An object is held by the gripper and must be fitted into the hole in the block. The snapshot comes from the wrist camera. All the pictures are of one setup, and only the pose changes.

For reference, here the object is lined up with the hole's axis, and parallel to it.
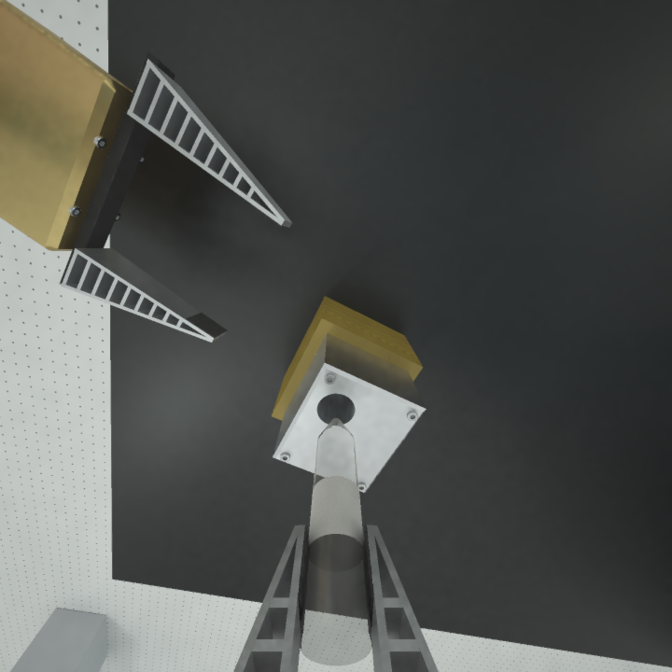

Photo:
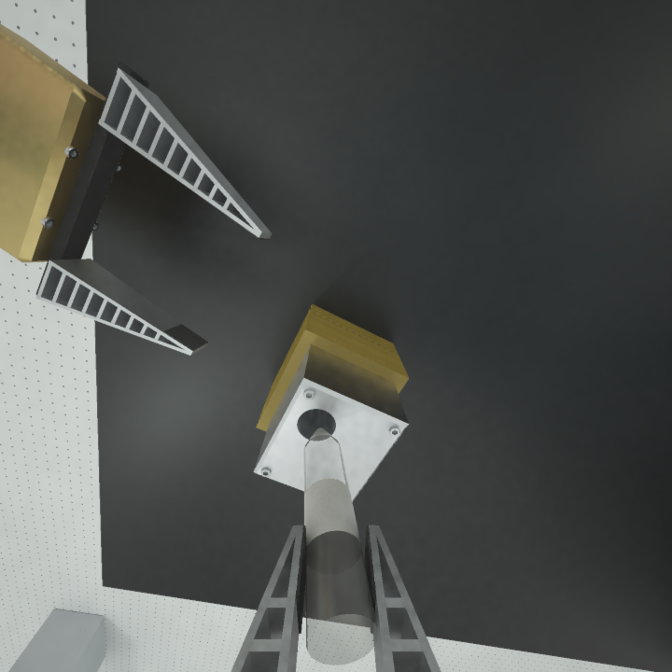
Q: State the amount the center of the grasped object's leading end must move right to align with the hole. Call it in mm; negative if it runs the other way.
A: -2
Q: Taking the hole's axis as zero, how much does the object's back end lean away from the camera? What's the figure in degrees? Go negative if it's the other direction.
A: -6
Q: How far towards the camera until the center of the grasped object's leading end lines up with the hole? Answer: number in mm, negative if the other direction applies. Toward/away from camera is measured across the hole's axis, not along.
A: 0
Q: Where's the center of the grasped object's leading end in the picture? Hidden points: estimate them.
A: (320, 431)
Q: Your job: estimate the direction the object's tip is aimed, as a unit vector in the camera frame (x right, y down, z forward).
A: [-0.11, -0.27, 0.96]

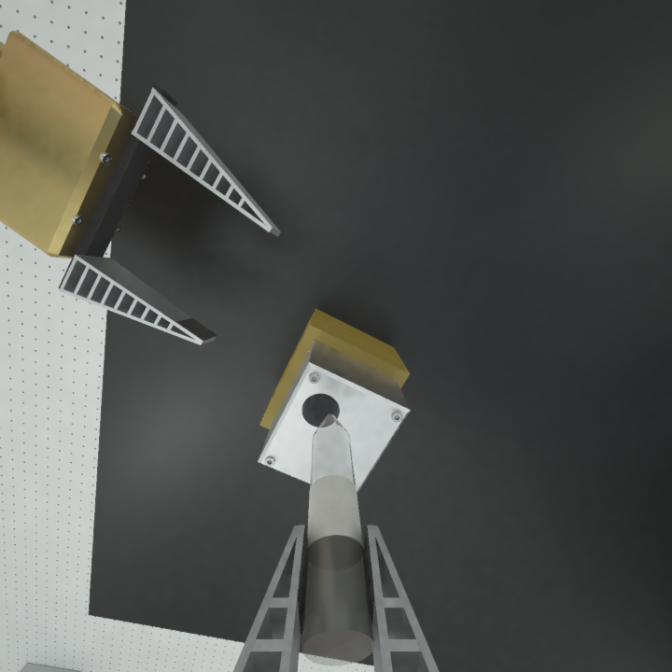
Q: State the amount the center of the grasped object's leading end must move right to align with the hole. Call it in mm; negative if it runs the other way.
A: -5
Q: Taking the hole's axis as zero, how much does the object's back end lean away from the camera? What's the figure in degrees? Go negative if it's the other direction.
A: 8
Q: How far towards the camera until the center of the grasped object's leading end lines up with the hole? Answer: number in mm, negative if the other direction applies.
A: -2
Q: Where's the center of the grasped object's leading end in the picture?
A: (330, 417)
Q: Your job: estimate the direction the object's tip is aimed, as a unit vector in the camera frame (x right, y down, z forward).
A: [-0.04, -0.40, 0.92]

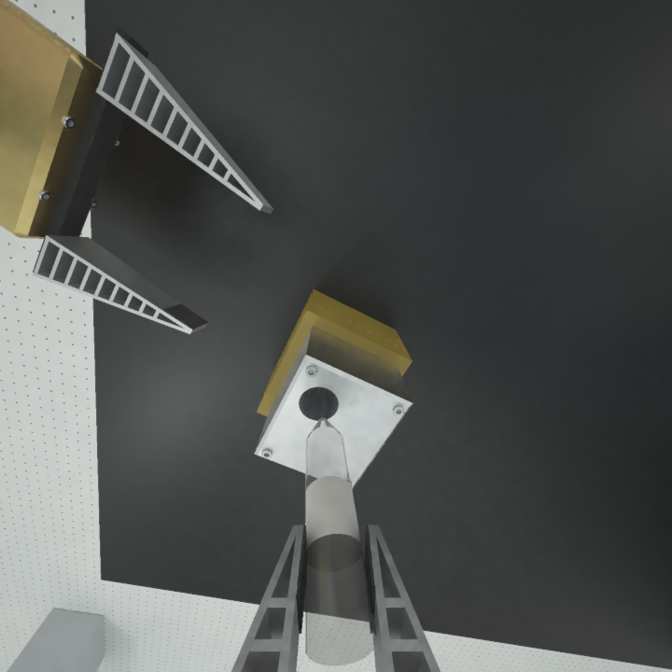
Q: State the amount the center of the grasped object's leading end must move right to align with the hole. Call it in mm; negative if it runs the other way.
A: -3
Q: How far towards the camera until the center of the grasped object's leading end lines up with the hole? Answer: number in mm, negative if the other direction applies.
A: 6
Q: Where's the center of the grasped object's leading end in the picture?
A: (322, 421)
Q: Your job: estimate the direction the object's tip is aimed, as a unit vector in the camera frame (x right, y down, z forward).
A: [-0.09, -0.37, 0.93]

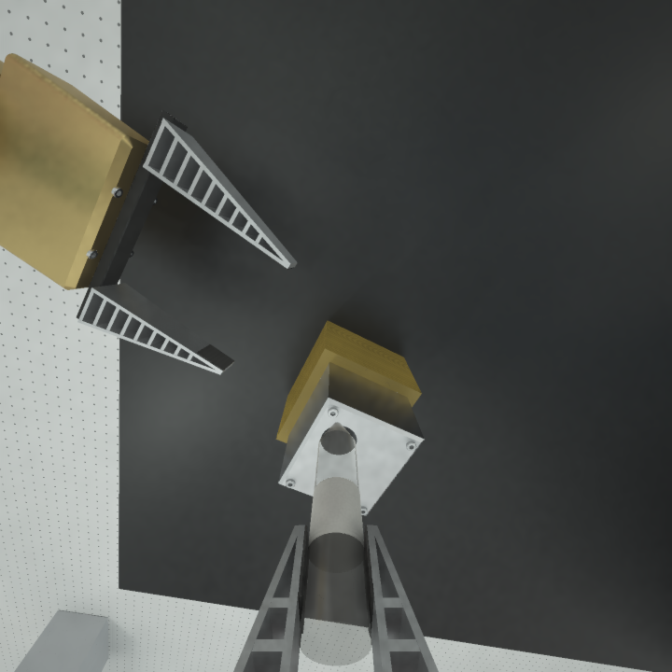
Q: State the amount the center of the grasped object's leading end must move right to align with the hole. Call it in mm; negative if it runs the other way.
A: 1
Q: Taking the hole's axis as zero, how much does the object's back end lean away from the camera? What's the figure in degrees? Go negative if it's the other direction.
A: -2
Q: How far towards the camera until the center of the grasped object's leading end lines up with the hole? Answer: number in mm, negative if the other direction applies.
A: -17
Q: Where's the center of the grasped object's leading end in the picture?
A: (337, 425)
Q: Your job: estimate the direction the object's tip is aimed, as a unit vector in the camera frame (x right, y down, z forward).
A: [0.01, -0.32, 0.95]
